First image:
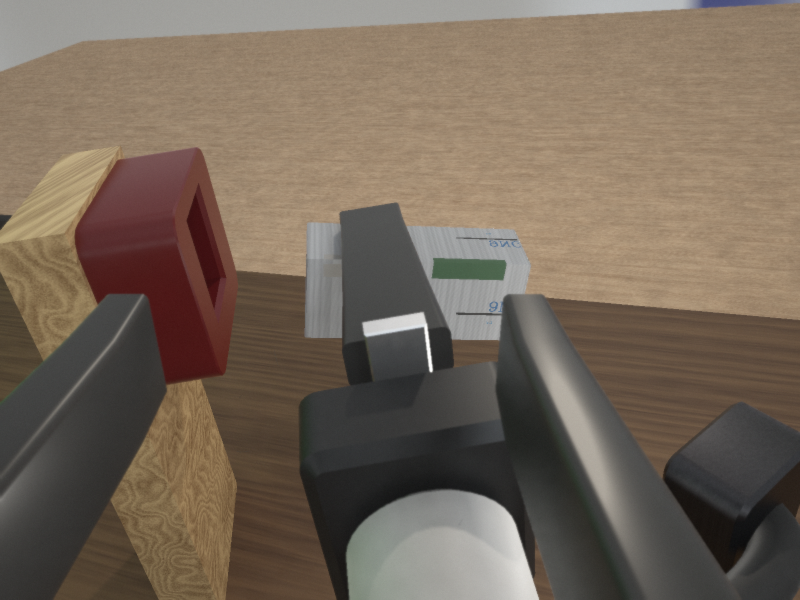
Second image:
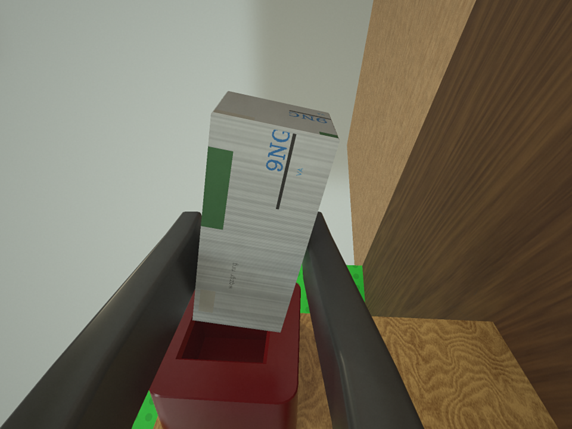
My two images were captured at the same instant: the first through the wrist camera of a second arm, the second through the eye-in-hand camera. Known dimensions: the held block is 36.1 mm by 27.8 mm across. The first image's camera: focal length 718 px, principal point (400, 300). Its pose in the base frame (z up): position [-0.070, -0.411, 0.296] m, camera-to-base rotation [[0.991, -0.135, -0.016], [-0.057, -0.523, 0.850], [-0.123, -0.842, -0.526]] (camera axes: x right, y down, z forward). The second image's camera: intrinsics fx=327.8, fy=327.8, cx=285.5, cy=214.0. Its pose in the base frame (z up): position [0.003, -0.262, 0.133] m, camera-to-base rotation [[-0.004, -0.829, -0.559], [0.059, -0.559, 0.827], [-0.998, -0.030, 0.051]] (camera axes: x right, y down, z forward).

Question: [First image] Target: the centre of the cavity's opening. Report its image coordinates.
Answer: (208, 252)

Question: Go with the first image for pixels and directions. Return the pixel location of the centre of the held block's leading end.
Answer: (305, 279)

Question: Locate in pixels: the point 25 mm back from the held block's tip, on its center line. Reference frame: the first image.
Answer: (368, 281)

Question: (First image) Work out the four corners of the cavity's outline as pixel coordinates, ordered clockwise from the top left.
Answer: (199, 188), (225, 276), (217, 317), (188, 223)

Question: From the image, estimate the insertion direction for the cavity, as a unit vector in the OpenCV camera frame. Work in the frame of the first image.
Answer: [-0.99, 0.17, -0.04]

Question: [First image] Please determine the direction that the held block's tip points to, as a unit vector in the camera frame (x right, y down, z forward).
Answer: [-0.99, -0.02, -0.13]

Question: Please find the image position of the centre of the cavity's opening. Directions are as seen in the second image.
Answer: (228, 331)

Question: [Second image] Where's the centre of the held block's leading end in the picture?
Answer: (241, 301)

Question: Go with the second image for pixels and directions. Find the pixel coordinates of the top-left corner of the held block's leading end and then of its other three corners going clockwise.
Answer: (207, 274), (280, 285), (279, 332), (193, 320)

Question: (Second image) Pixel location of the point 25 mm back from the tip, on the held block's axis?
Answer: (249, 258)

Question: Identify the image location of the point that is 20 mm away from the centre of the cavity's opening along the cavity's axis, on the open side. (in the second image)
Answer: (224, 304)

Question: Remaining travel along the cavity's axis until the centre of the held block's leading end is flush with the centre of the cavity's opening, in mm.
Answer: 37 mm

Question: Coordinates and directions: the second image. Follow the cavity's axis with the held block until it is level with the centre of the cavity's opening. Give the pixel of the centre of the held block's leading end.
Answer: (246, 354)

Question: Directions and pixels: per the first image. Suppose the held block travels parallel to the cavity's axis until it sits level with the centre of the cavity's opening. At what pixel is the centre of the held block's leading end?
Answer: (212, 295)

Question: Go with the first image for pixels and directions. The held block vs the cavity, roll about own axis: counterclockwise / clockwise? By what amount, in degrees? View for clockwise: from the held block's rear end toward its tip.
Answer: 3 degrees counterclockwise

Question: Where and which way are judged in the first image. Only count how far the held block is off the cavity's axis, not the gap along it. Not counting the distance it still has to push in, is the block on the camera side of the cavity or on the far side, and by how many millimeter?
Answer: On the camera side, 7 mm.

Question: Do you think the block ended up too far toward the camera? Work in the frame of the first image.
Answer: Yes

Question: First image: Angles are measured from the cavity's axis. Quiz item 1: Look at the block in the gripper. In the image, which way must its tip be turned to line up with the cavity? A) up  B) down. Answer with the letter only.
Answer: B

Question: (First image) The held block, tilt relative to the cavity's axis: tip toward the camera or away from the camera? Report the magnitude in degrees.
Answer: 5 degrees toward

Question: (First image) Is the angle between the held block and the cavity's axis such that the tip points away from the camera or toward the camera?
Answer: toward
